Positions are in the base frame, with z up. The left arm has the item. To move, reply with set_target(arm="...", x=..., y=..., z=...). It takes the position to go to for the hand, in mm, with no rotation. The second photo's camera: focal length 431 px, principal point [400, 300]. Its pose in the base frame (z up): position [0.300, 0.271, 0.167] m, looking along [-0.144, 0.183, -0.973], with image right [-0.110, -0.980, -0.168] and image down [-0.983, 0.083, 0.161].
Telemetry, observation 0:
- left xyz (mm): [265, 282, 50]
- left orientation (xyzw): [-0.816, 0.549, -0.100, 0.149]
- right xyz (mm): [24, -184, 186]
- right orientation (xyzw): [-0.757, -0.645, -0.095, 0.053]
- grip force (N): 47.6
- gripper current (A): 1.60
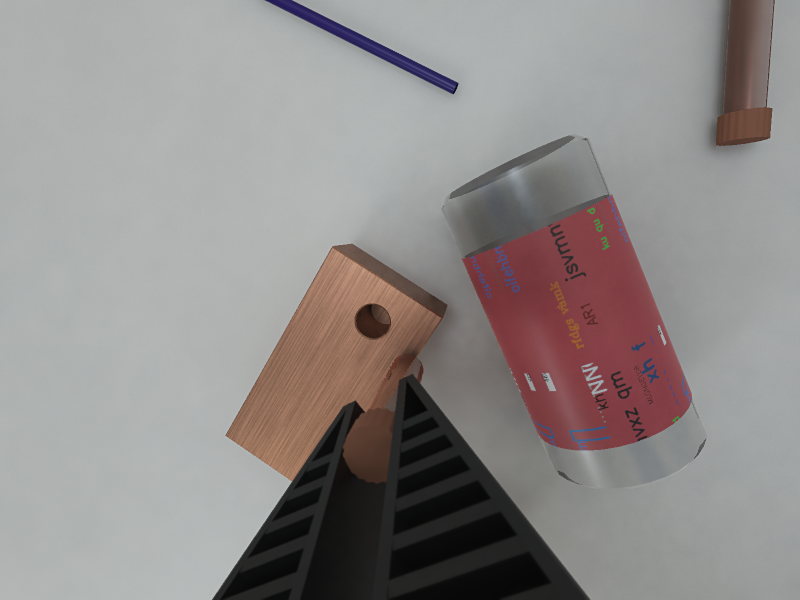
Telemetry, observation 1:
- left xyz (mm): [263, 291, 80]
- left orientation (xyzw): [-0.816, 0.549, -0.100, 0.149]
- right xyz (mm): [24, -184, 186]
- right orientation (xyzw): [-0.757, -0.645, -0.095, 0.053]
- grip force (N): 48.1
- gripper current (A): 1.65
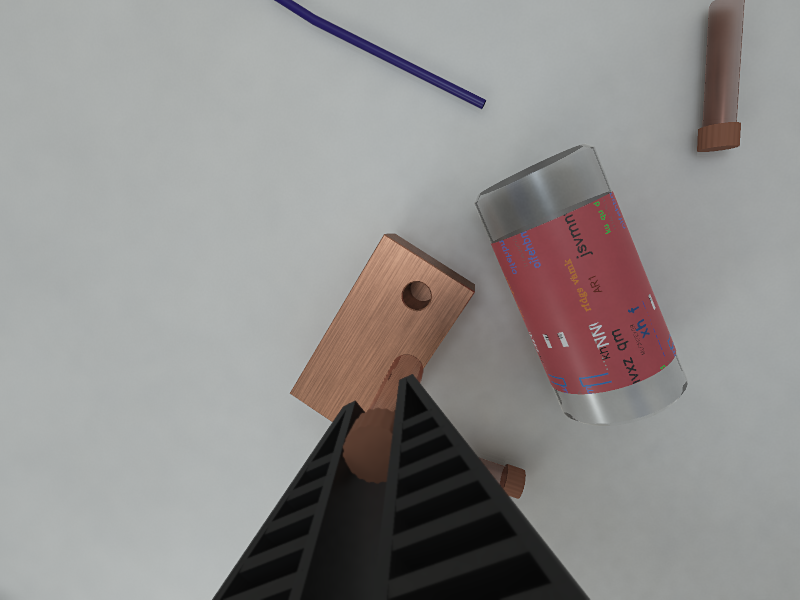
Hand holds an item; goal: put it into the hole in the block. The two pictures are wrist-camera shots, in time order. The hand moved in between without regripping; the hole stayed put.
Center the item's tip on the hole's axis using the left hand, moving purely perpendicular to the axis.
set_target(arm="left", x=278, y=291, z=80)

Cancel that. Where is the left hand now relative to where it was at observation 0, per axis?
[-2, 9, 30]
